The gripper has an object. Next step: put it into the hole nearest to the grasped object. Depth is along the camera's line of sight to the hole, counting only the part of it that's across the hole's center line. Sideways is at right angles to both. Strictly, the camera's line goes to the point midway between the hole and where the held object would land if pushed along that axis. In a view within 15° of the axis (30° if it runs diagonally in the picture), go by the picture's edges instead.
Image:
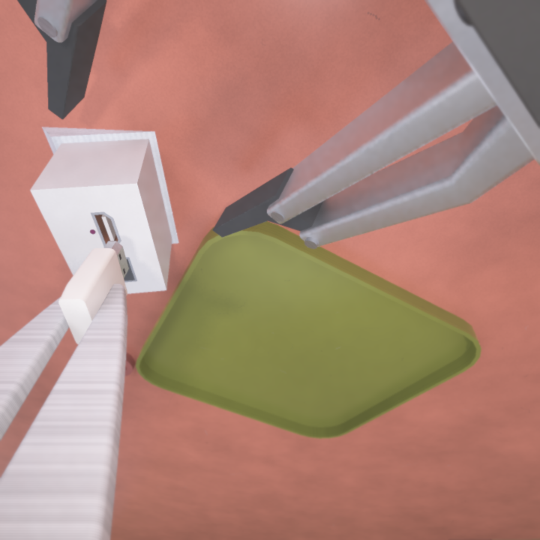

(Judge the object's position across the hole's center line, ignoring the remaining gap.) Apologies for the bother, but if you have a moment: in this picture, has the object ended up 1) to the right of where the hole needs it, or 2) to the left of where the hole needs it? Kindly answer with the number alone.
1
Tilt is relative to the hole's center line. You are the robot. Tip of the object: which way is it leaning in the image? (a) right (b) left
a
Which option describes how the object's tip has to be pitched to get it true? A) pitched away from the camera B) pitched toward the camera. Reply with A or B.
B
